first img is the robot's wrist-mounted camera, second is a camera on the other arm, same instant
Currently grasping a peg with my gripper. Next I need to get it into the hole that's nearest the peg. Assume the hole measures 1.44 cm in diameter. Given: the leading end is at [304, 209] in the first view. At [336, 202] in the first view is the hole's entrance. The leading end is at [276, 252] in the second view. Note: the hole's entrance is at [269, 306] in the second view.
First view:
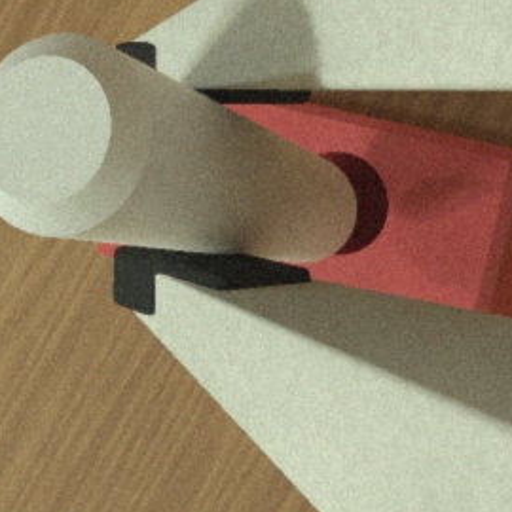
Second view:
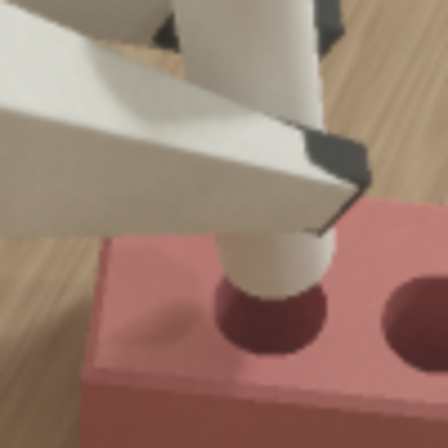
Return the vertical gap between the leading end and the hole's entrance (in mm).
11.3 mm
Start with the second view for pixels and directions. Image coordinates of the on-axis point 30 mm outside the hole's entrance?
[286, 172]
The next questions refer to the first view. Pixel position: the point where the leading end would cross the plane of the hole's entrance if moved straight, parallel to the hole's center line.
[335, 208]
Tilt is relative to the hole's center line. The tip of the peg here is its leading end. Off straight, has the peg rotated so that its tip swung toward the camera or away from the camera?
Away from the camera
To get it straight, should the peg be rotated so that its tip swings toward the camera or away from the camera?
Toward the camera
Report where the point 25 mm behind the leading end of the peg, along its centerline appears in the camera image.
[251, 192]
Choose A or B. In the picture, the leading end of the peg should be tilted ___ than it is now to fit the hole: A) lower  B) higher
B
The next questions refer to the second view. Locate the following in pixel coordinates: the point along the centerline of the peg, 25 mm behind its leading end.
[263, 155]
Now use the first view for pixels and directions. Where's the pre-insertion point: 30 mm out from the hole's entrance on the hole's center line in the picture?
[246, 203]
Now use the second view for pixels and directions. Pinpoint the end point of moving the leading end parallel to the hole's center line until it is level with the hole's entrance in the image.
[270, 300]
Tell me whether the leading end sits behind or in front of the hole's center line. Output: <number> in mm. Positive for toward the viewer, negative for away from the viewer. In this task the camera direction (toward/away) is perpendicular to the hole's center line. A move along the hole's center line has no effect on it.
-0.8
